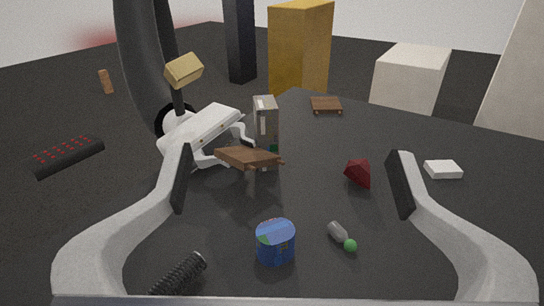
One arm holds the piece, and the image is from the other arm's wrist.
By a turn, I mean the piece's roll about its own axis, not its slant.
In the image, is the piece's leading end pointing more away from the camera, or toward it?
toward
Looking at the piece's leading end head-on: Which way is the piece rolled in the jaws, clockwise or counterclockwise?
clockwise
